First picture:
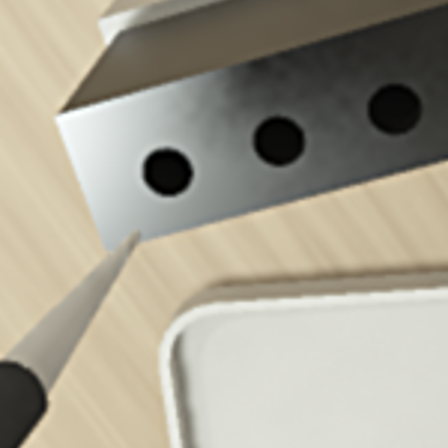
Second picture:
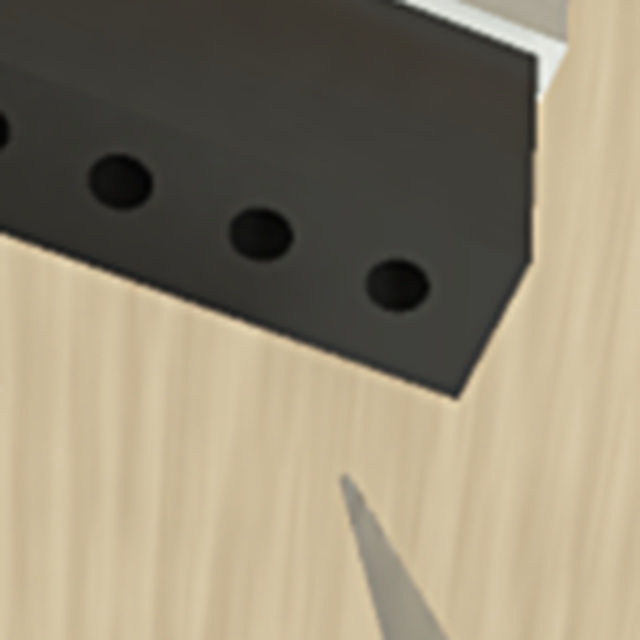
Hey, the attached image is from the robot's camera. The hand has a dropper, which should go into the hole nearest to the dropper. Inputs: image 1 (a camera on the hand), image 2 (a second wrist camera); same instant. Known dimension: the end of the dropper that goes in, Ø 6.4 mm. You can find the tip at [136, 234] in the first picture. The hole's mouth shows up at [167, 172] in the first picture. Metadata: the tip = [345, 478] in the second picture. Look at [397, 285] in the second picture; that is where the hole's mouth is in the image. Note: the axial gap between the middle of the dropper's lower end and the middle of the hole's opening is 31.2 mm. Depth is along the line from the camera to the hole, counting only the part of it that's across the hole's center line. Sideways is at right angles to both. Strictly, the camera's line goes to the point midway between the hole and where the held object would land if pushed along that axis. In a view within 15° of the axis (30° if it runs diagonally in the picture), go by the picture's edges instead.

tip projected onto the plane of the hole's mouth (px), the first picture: [174, 150]
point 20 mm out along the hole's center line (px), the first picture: [143, 224]
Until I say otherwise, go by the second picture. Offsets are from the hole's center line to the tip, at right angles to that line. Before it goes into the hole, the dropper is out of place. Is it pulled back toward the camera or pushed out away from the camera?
Pushed out
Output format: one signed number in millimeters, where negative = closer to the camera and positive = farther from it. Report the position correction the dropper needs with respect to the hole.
-2.0
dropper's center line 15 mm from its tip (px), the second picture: [387, 578]
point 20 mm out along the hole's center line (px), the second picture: [383, 396]
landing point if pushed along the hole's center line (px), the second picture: [372, 297]
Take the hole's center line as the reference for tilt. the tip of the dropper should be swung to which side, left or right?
right
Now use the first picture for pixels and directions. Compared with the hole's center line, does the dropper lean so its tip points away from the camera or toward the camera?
toward
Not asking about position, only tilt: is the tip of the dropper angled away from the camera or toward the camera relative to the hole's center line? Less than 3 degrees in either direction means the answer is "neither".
toward
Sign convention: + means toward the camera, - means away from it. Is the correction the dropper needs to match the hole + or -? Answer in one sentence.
The correction is -.
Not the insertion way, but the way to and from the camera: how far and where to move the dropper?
3.3 mm farther from the camera
